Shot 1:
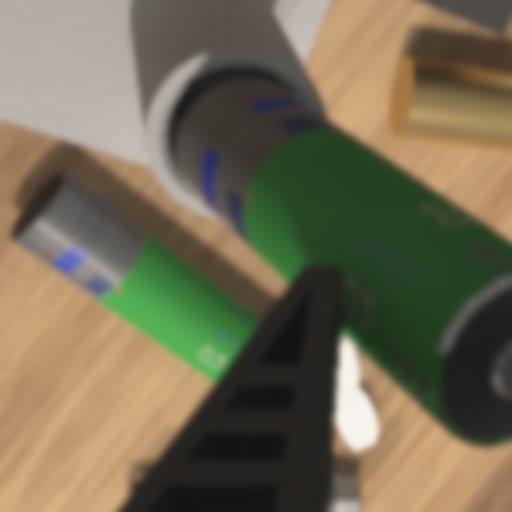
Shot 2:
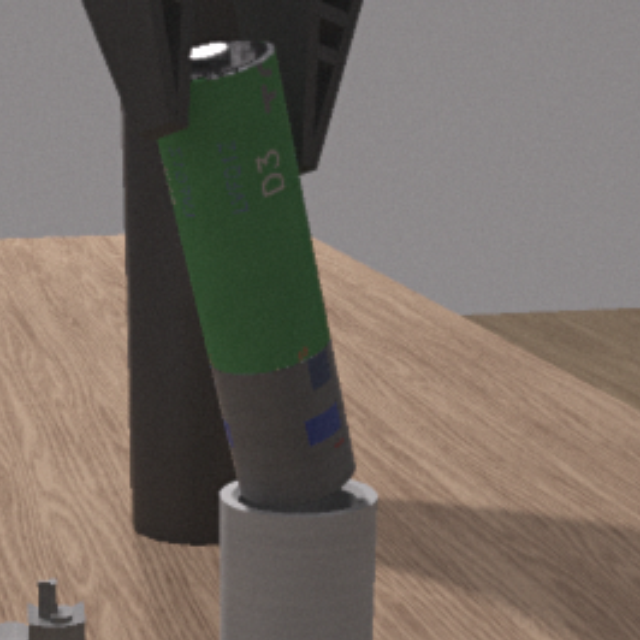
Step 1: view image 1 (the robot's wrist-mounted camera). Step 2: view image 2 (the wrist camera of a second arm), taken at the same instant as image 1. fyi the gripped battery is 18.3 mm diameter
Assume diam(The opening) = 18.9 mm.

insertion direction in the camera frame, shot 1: [-0.27, -0.36, 0.89]

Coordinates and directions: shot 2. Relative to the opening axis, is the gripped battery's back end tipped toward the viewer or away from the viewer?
toward

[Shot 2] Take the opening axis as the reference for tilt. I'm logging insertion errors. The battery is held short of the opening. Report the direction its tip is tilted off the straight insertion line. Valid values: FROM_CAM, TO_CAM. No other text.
FROM_CAM
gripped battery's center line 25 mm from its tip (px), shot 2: [266, 330]
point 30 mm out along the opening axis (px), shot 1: [268, 222]
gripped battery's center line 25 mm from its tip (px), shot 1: [325, 210]
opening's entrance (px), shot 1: [238, 136]
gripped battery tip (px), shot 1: [241, 143]

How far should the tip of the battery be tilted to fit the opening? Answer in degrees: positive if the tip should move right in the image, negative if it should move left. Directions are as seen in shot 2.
-12°

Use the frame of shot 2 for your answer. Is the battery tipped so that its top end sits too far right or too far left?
left

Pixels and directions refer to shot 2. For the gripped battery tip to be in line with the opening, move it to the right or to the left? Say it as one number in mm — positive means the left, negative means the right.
0
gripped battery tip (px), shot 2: [297, 478]
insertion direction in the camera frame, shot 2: [0.01, 0.94, 0.34]
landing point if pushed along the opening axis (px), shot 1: [239, 137]
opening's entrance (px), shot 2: [298, 494]
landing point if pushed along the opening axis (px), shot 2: [297, 494]
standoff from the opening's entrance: 3 mm

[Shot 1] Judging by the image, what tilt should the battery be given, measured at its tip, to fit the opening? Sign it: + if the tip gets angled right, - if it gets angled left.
16°

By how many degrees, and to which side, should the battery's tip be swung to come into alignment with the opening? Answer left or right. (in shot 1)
16 degrees, right

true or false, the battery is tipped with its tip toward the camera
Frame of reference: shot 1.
true
